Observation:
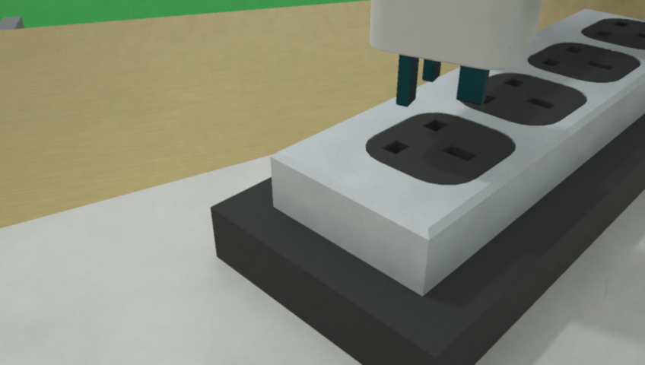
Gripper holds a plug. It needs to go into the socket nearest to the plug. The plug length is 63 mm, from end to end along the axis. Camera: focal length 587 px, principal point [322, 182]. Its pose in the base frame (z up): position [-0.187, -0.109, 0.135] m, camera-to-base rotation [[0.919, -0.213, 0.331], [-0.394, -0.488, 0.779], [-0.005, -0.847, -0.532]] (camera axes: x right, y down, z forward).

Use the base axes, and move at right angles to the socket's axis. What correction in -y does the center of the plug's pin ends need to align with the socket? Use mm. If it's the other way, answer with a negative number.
1
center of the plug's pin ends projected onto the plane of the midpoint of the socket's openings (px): [441, 142]
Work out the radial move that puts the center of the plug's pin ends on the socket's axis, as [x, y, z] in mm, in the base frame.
[-1.4, -1.4, 0.0]
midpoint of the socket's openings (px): [440, 144]
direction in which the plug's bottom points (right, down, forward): [0.00, 0.85, 0.53]
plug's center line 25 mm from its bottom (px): [456, 17]
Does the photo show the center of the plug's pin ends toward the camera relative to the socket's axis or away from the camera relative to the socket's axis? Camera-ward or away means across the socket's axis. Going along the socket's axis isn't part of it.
away
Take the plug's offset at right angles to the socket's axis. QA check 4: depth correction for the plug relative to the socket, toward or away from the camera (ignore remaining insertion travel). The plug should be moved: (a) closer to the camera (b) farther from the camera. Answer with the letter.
a
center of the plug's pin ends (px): [447, 96]
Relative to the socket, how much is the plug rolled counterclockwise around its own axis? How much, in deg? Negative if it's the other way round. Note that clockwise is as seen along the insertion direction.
15.5
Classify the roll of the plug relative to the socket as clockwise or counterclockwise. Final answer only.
counterclockwise
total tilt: 0.0 deg
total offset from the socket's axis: 2 mm
